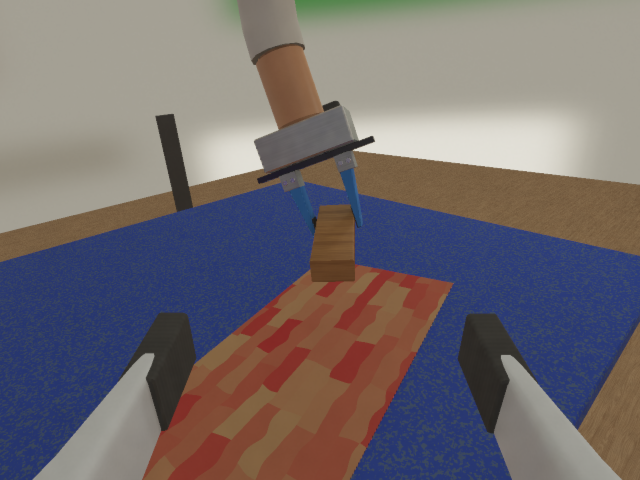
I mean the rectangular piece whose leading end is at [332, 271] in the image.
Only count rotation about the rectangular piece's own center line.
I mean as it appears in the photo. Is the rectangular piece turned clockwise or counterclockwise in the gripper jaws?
Clockwise
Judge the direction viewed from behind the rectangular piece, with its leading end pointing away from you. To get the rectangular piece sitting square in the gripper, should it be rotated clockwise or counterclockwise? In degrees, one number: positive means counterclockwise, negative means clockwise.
-17
